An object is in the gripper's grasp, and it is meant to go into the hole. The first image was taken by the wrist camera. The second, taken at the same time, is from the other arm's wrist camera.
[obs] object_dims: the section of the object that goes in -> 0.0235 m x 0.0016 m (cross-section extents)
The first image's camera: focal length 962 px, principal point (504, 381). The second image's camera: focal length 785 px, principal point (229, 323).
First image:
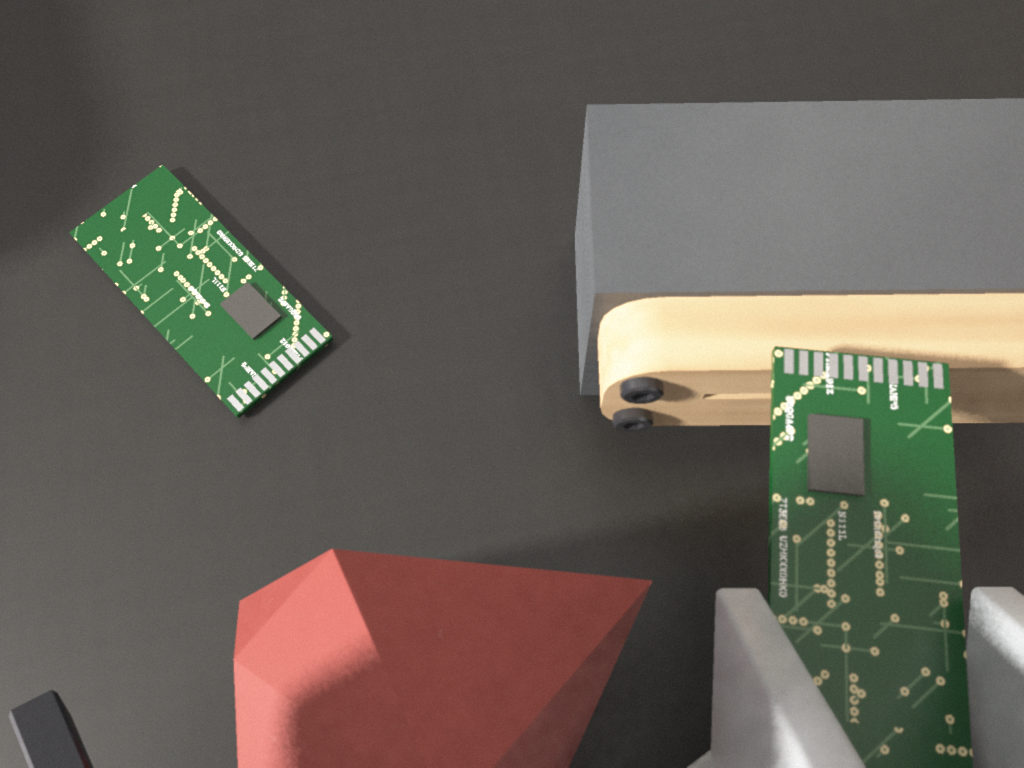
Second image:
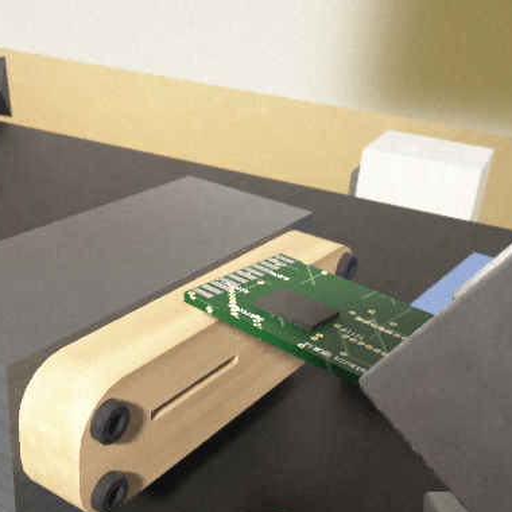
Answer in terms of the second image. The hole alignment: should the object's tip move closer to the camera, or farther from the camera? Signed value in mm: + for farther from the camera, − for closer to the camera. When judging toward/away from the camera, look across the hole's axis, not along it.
+5.3
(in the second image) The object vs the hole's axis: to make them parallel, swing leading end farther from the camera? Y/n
No
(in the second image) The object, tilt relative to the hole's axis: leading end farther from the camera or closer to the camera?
Farther
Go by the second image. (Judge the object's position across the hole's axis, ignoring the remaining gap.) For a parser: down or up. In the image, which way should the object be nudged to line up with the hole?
down
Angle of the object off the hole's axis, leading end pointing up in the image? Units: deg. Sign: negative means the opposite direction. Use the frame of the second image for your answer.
+4
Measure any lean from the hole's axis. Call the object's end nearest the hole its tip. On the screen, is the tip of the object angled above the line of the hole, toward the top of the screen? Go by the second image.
Yes
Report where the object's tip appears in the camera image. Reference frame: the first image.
(859, 356)
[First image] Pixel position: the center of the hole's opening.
(780, 395)
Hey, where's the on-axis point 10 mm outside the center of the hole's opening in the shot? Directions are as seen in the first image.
(788, 456)
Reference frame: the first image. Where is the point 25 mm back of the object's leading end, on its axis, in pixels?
(863, 533)
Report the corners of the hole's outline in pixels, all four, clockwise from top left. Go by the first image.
(704, 394), (860, 392), (856, 397), (702, 399)
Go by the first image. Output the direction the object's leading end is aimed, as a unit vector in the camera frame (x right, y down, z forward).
[0.12, -0.92, 0.38]
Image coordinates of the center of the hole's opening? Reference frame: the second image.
(197, 385)
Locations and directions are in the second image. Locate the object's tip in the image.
(234, 275)
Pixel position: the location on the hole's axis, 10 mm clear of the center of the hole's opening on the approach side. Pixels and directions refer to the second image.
(247, 408)
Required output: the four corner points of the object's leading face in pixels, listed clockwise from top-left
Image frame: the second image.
(183, 291), (280, 252), (279, 261), (182, 301)
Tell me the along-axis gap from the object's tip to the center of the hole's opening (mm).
1.5
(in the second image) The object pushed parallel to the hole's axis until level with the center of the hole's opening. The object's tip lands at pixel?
(226, 272)
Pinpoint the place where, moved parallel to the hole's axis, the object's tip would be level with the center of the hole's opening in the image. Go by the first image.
(857, 345)
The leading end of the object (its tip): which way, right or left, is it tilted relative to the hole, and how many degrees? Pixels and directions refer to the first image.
Right, 7°
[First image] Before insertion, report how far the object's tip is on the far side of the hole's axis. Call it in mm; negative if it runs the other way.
-15.9
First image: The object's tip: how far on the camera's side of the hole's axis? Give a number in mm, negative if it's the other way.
+15.9
